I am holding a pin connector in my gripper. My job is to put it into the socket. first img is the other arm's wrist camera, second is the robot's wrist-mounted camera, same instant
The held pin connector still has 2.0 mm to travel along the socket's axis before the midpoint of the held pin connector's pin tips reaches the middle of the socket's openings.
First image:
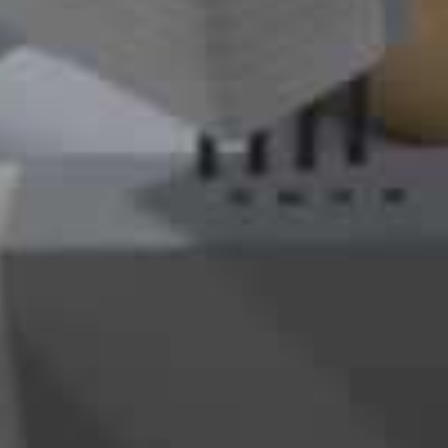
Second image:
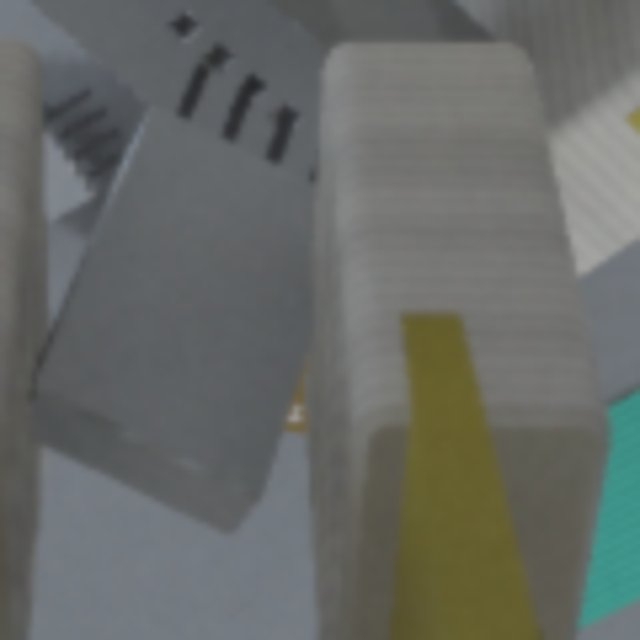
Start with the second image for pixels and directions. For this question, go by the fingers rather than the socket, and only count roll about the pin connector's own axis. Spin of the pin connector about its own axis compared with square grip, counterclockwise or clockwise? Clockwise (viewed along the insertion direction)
clockwise
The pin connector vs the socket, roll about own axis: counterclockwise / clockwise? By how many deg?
counterclockwise, 20.9 degrees
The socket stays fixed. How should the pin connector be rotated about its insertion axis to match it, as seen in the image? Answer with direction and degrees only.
clockwise 20.9 degrees
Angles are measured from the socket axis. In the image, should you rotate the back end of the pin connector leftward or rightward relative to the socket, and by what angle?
Rightward, 7.6°
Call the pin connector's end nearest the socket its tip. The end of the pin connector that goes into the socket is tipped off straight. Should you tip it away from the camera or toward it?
away
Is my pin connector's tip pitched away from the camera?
No.
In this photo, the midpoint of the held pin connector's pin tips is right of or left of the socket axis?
right
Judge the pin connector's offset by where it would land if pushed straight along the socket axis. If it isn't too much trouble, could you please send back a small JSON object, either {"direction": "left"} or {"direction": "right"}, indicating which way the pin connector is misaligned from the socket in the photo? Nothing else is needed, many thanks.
{"direction": "right"}
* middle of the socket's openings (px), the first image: (315, 195)
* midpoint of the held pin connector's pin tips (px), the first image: (281, 170)
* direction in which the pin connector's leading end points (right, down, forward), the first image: [-0.03, 0.90, 0.44]
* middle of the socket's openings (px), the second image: (235, 72)
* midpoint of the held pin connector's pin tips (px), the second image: (267, 102)
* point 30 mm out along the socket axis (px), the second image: (168, 470)
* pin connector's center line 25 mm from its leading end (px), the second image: (140, 447)
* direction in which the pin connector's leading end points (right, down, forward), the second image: [0.29, -0.68, 0.68]
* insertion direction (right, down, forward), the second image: [0.15, -0.65, 0.75]
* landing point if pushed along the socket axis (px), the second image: (270, 81)
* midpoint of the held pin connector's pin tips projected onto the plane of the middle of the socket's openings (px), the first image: (282, 206)
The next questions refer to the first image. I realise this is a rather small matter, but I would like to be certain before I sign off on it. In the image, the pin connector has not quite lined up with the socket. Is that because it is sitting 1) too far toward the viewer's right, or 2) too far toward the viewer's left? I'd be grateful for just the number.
2
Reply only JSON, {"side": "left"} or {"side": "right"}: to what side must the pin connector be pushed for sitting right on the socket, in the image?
{"side": "right"}
